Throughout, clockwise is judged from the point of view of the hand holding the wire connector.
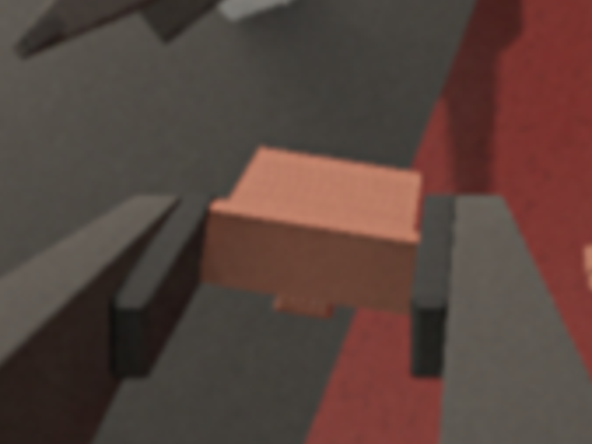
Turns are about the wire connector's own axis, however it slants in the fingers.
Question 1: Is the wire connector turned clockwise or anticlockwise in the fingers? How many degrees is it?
clockwise, 9°
